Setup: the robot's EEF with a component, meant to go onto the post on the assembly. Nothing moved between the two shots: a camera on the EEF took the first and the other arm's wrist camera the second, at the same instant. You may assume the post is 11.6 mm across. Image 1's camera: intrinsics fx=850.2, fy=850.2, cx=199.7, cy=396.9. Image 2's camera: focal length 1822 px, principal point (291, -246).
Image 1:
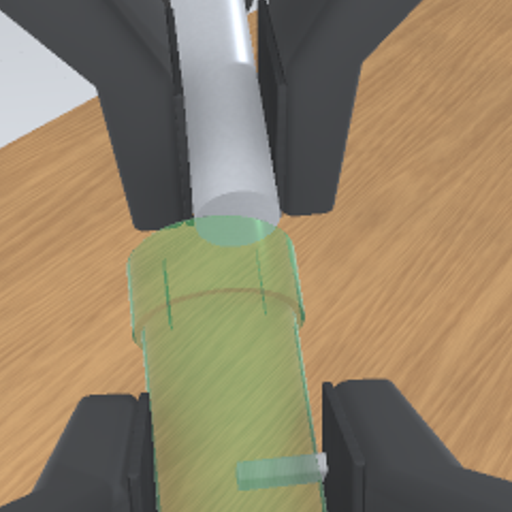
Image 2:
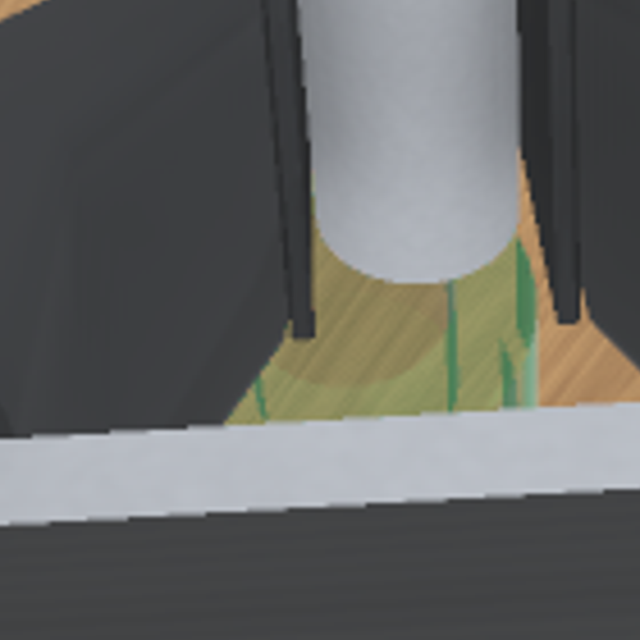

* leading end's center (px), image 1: (210, 260)
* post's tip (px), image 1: (237, 220)
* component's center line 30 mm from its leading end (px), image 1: (237, 480)
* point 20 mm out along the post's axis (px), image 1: (255, 346)
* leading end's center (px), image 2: (348, 293)
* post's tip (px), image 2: (417, 207)
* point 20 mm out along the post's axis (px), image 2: (429, 445)
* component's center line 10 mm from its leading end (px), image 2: (357, 394)
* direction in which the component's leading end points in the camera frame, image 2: [-0.08, -0.80, -0.60]
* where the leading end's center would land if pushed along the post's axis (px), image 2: (342, 214)
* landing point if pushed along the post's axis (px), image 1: (205, 222)

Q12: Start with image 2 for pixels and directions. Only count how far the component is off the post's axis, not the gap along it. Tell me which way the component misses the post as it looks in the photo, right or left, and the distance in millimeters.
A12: Left, 4 millimeters

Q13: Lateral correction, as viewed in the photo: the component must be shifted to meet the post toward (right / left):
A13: Right

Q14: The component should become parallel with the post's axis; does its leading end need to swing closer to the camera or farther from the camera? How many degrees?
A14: farther, 7 deg

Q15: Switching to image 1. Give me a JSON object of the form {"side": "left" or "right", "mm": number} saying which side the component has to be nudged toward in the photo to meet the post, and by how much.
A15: {"side": "right", "mm": 4}

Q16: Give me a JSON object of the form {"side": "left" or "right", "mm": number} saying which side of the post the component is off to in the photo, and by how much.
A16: {"side": "left", "mm": 4}
